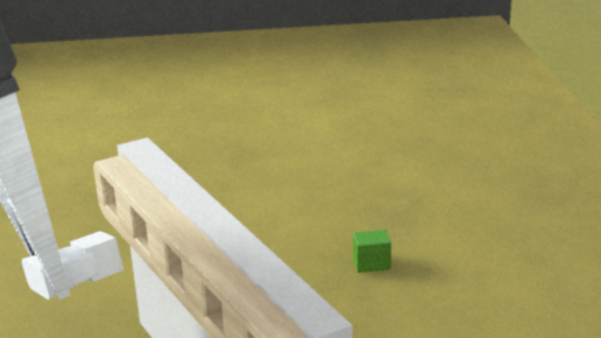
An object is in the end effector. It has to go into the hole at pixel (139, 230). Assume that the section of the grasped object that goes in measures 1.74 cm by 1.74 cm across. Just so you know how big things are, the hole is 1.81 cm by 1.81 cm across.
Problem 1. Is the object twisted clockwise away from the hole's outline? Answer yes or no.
No

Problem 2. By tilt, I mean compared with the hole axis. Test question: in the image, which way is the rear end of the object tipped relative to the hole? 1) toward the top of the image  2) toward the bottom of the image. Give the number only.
2

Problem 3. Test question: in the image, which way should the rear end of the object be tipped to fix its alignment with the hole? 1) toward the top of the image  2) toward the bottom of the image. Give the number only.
1

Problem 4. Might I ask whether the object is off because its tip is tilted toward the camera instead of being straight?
No

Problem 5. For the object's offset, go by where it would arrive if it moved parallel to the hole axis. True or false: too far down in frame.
True

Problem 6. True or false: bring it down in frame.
False

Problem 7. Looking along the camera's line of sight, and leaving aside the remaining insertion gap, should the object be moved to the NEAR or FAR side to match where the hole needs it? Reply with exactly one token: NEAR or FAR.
NEAR

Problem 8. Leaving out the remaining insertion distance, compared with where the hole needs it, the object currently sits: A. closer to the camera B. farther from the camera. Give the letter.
B

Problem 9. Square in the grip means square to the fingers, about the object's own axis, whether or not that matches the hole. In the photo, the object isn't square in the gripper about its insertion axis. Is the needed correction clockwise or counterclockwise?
Clockwise

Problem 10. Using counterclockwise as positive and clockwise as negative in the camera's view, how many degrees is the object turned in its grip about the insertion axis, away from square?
+15°

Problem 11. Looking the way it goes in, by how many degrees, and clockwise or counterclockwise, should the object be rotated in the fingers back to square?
It should be rotated 15° clockwise back to square.
